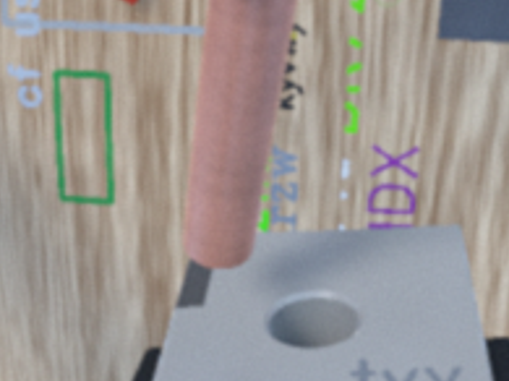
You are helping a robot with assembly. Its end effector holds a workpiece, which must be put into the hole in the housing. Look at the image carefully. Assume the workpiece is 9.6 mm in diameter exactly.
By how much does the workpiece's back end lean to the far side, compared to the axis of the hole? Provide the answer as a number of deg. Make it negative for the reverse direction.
-18
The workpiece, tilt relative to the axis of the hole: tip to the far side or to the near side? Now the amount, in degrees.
far side, 18°
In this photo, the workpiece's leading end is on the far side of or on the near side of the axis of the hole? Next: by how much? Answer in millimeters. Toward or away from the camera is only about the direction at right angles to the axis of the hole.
far side, 2 mm
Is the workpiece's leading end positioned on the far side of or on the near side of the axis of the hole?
far side
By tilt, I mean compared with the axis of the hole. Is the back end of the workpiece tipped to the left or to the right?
right
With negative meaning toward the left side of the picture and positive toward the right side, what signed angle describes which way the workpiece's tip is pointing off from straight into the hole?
-11°
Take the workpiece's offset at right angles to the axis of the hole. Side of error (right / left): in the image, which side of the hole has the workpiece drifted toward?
Left
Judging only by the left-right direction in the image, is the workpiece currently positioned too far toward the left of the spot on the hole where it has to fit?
Yes
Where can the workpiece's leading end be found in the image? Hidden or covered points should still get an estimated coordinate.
(218, 242)
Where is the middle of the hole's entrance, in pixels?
(313, 318)
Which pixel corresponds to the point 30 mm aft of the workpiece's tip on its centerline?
(243, 59)
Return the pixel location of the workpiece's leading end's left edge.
(182, 240)
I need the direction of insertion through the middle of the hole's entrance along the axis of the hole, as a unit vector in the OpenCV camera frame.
[0.03, 0.93, 0.37]
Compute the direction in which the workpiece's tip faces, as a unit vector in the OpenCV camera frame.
[-0.21, 0.78, 0.59]
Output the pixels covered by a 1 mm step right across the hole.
7.2
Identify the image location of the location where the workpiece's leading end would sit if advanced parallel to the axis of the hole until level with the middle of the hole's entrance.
(228, 318)
